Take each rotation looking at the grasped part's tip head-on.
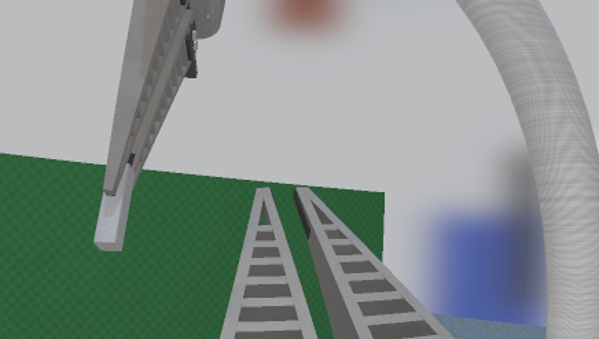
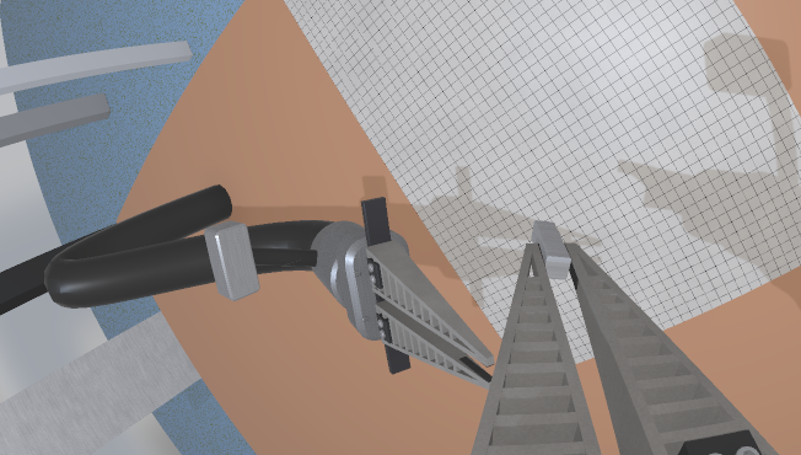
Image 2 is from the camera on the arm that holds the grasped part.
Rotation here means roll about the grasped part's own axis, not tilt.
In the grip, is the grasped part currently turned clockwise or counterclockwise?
counterclockwise
